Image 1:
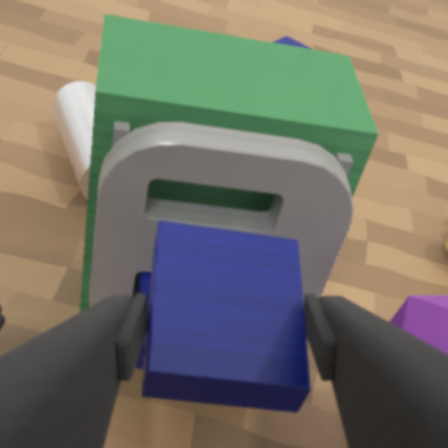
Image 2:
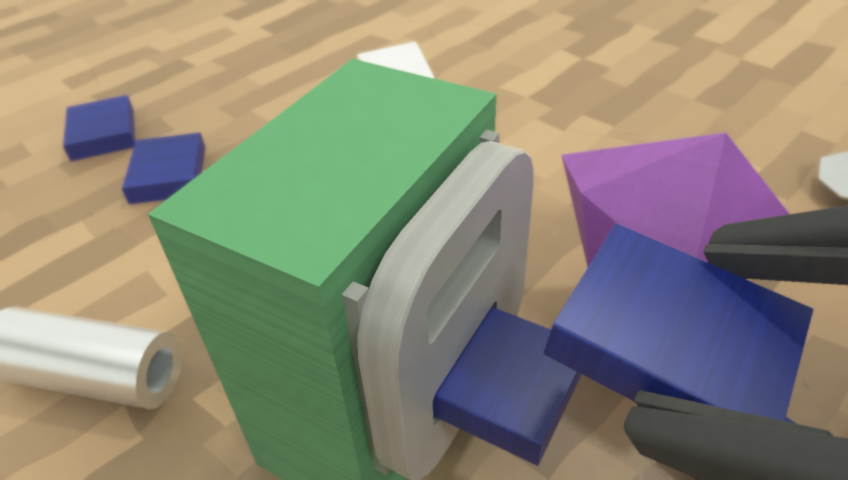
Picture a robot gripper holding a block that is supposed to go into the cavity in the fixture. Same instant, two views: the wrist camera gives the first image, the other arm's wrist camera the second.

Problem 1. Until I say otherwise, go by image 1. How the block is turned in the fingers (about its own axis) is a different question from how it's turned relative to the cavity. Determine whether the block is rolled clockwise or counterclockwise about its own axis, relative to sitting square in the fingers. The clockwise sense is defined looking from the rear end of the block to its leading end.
clockwise
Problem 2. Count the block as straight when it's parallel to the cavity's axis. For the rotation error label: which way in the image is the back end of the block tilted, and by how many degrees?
Left, 3.9°
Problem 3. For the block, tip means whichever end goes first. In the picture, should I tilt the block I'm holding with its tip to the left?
Yes
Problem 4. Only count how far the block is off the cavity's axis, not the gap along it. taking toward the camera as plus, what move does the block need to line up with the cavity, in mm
-6.8 mm
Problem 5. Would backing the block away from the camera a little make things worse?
No
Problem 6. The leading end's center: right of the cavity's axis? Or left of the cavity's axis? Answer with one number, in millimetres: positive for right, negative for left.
1.6
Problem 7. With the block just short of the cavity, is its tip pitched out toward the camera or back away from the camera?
Out toward the camera
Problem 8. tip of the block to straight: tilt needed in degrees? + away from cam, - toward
+5.7°
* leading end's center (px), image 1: (225, 244)
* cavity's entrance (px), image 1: (213, 206)
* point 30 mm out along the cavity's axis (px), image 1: (222, 315)
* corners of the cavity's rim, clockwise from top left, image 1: (149, 177), (285, 194), (273, 234), (143, 218)
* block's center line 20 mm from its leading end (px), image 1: (225, 337)
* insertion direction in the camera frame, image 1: [-0.06, -0.74, 0.67]
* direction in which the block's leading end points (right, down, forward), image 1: [0.00, -0.80, 0.60]
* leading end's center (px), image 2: (581, 285)
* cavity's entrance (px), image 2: (467, 273)
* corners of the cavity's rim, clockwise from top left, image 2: (502, 205), (499, 246), (429, 348), (426, 307)
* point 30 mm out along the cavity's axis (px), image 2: (641, 338)
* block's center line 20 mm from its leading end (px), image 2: (711, 347)
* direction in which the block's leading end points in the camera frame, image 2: [-0.84, -0.42, 0.34]
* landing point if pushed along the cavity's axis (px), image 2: (466, 244)
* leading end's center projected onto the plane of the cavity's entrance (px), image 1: (219, 178)
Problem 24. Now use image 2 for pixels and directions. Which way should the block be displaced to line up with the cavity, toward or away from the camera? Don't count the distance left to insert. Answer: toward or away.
away
